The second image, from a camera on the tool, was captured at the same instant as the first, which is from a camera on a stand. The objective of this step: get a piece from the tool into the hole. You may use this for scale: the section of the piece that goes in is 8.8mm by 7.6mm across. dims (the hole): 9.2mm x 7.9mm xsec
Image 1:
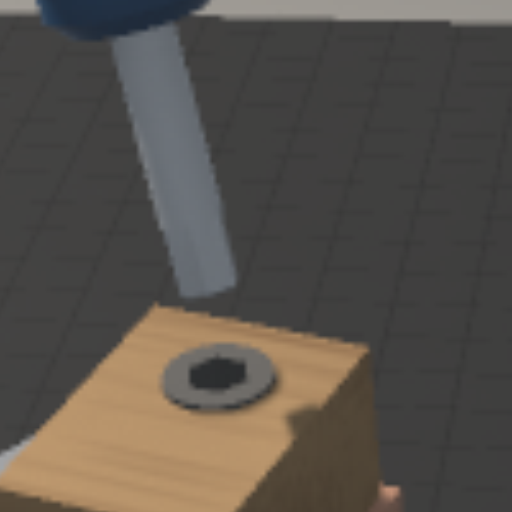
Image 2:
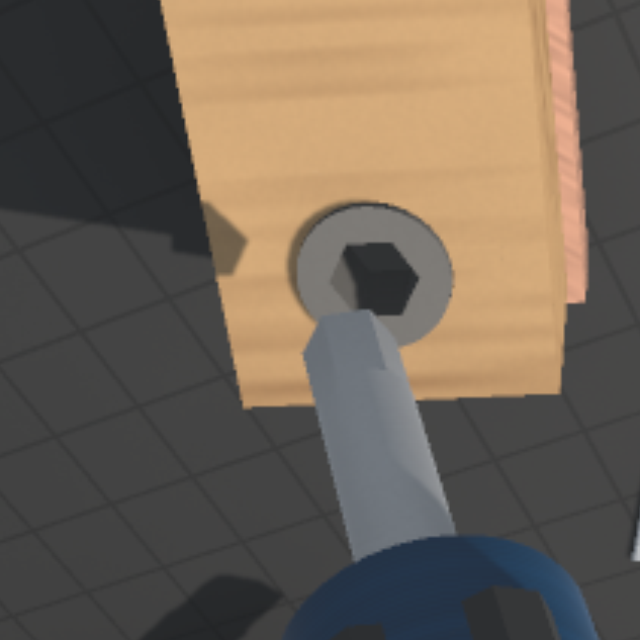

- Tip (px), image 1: (210, 289)
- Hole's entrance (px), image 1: (217, 374)
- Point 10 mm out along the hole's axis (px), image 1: (210, 312)
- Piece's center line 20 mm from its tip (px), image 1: (173, 148)
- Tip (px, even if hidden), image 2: (348, 342)
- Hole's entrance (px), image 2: (374, 280)
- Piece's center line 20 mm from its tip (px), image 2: (386, 480)
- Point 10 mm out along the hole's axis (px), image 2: (362, 326)
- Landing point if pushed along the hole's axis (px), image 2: (366, 274)
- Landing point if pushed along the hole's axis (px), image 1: (220, 377)

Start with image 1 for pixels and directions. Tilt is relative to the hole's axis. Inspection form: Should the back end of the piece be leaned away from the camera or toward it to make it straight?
The back end should be leaned 17° toward the camera.

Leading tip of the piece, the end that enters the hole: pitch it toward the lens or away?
Away

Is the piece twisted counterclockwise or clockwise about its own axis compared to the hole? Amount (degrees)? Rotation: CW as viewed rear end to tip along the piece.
2° clockwise

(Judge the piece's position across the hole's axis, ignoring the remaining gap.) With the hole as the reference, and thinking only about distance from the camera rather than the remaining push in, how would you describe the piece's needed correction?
Further from the camera

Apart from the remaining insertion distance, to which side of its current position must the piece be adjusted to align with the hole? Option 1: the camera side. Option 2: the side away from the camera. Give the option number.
2

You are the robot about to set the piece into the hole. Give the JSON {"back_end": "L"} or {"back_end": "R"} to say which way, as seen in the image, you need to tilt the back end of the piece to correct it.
{"back_end": "R"}

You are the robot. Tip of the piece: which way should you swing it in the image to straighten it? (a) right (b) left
b
